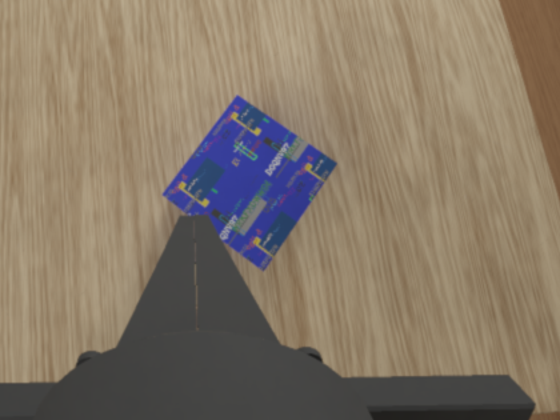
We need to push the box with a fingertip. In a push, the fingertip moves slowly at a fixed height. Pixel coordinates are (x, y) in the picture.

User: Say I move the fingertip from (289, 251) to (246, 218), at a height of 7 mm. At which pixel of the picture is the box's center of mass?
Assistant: (241, 184)

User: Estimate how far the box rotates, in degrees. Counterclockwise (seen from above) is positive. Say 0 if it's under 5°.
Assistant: -13
